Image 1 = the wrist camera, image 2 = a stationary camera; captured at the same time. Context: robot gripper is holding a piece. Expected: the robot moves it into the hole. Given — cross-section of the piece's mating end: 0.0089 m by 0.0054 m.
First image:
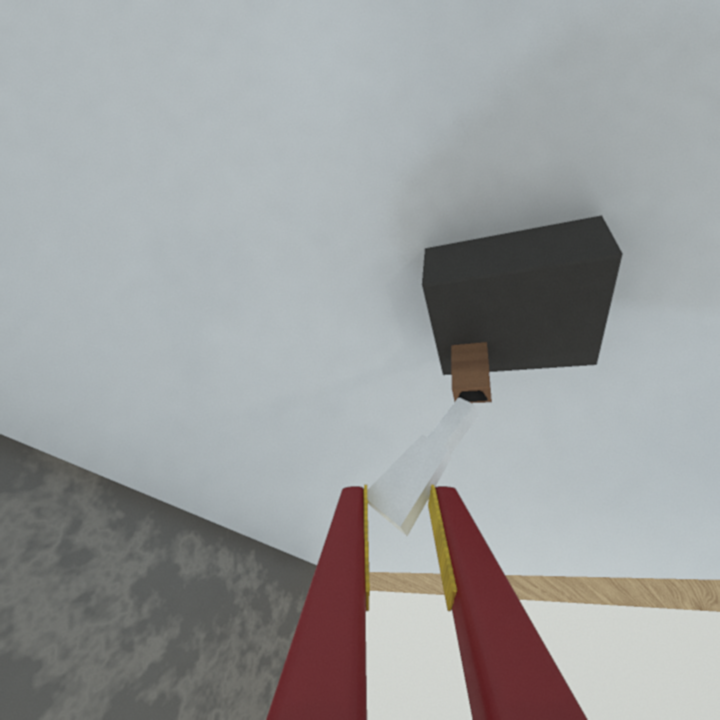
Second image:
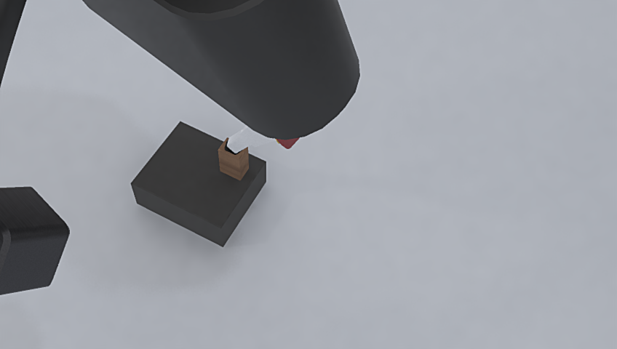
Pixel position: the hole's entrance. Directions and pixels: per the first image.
[471, 396]

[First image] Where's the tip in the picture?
[467, 405]

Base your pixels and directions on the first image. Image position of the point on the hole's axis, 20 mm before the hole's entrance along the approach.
[474, 448]

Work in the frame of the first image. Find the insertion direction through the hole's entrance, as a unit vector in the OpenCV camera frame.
[0.16, -0.75, 0.64]

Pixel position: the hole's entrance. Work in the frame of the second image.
[233, 147]

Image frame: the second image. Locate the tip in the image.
[233, 146]

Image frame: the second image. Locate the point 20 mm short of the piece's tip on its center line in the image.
[251, 135]

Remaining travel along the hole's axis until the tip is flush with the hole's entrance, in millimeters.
5.0 mm

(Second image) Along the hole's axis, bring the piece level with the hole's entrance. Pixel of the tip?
[233, 151]

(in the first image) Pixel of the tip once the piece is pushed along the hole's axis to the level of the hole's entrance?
[466, 393]

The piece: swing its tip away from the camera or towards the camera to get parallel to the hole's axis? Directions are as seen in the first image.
away

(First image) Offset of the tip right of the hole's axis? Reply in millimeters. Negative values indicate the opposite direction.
-1.6

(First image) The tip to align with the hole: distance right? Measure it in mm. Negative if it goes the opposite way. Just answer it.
1.6

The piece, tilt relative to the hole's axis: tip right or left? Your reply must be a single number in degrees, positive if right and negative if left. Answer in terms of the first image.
33.0
